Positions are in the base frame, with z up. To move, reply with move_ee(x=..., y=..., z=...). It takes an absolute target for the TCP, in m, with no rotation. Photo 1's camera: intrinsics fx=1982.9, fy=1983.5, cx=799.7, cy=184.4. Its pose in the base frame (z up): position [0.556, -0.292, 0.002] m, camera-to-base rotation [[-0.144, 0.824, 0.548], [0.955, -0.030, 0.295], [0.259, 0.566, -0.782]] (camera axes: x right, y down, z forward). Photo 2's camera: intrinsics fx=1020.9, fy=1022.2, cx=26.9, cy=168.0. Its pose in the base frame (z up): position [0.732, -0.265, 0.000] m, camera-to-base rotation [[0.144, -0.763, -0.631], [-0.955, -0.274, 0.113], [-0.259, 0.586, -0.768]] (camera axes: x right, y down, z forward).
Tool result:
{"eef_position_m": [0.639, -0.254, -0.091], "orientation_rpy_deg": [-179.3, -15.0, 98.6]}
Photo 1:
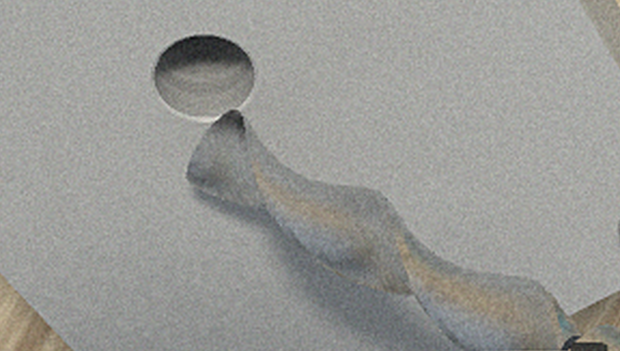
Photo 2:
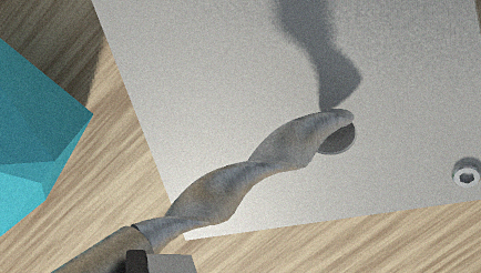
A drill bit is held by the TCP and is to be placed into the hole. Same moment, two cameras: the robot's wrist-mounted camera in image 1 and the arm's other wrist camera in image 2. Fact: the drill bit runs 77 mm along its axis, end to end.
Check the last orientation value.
[-179.3, -15.0, 98.6]
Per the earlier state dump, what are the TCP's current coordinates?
[0.639, -0.254, -0.091]
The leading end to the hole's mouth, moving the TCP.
move_ee(x=0.634, y=-0.255, z=-0.094)
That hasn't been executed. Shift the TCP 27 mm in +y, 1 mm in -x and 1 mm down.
move_ee(x=0.638, y=-0.227, z=-0.092)
